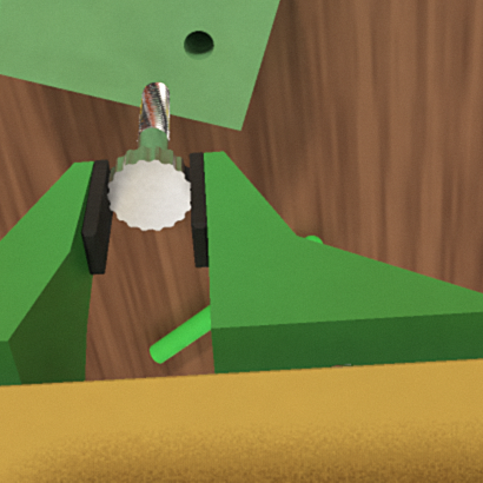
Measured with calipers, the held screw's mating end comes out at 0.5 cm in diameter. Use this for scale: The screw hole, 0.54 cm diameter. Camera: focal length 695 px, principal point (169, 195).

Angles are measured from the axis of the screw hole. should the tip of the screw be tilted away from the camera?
yes

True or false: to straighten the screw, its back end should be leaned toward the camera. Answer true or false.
true

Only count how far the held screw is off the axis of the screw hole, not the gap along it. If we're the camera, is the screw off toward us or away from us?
away from us

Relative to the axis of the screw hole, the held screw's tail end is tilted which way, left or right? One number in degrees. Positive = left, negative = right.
-5

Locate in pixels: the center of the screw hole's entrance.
(198, 45)

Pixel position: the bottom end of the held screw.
(156, 93)

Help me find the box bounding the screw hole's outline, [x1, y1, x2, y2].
[183, 30, 214, 59]

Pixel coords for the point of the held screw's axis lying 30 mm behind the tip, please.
(150, 188)

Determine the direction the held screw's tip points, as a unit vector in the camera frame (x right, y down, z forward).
[0.01, -0.57, 0.82]

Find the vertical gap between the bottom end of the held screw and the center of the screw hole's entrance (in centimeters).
0.5 cm

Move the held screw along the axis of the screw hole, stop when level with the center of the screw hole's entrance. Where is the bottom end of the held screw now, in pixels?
(158, 83)

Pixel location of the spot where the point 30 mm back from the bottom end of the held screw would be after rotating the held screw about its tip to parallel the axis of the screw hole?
(132, 177)

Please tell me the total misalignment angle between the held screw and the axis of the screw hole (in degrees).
6°
